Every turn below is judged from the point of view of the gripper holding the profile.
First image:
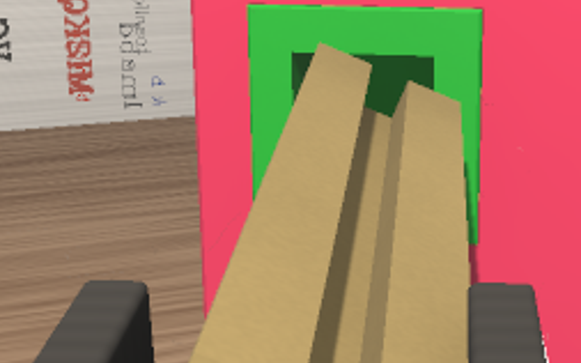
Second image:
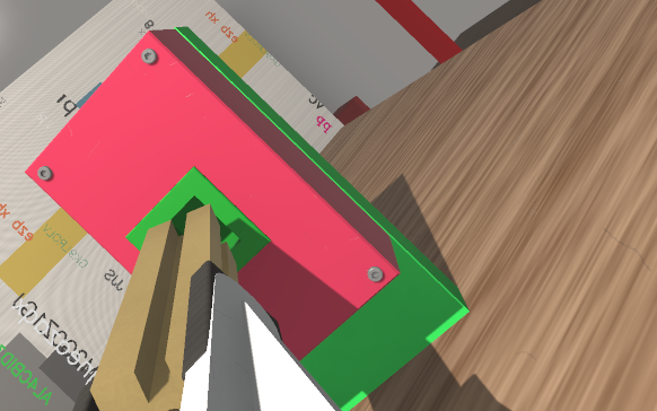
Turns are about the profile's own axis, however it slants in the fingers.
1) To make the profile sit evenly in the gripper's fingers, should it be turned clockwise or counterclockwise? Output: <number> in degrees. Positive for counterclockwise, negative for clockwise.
+23.8
